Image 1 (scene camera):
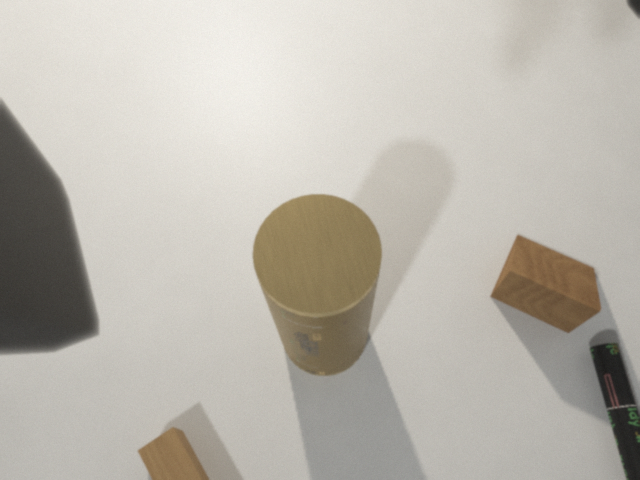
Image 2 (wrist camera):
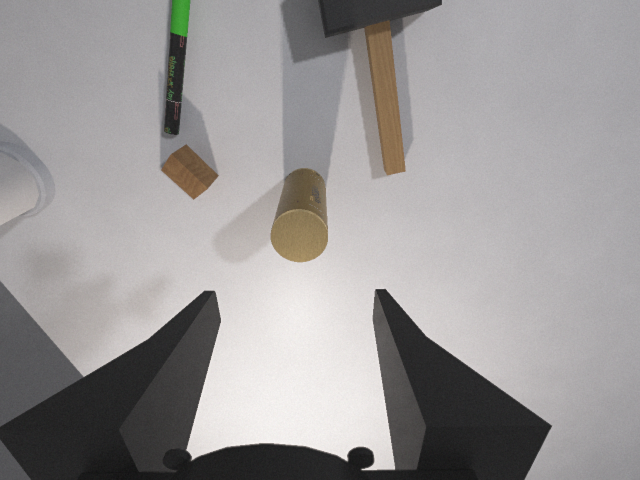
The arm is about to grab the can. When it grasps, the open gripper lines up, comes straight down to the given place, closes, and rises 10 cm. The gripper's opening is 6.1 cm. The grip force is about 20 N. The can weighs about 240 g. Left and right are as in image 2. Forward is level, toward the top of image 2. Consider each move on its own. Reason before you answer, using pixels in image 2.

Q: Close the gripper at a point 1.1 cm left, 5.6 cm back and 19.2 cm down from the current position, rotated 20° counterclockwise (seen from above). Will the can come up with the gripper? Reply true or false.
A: Open fingertips: (270, 233) and (328, 213)
Their height above the table: 11.1 cm
Way in: clear.
The fingers overlap it by 2.3 cm from their tips.
Width at the pads: 5.2 cm
Once gripped, the pads press on it head-on.
Weight: about 240 g
Center of mass: (302, 209), 0.4 cm horizontally from the middle of where it's gripped
The pads can hold that.
Answer: true

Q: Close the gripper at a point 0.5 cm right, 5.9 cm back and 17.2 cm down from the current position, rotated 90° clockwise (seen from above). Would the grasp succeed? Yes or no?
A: Open fingertips: (313, 205) and (315, 263)
Their height above the table: 13.0 cm
Way in: clear.
The fingers overlap it by 0.4 cm from their tips.
Width at the pads: 5.1 cm
Once gripped, the pads press on it about 10° from head-on.
Weight: about 240 g
Center of mass: (302, 209), 1.3 cm horizontally from the middle of where it's gripped
The pads can hold that.
Answer: Yes

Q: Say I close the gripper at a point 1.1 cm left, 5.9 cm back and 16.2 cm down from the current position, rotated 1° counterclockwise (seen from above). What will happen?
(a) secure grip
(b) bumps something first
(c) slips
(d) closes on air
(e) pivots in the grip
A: Open fingertips: (262, 241) and (330, 240)
Their height above the table: 14.1 cm
Way in: clear.
Between the pads: nothing. They close 0.7 cm short of it.
Answer: d

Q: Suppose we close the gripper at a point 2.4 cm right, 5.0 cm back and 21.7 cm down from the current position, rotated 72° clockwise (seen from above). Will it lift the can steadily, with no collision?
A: Open fingertips: (323, 180) and (341, 232)
Their height above the table: 8.5 cm
Way in: clear.
The fingers overlap it by 4.9 cm from their tips.
They meet a corner or a slope.
That's too steep for friction to hold.
Answer: No.

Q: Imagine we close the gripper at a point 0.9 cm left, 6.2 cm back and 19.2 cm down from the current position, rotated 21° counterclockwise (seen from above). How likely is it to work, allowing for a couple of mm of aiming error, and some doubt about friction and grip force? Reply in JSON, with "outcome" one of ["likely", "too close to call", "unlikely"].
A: Open fingertips: (272, 239) and (329, 218)
Their height above the table: 11.0 cm
Way in: clear.
The fingers overlap it by 2.4 cm from their tips.
Width at the pads: 5.2 cm
Once gripped, the pads press on it head-on.
Weight: about 240 g
Center of mass: (302, 209), 0.3 cm horizontally from the middle of where it's gripped
The pads can hold that.
Answer: {"outcome": "likely"}
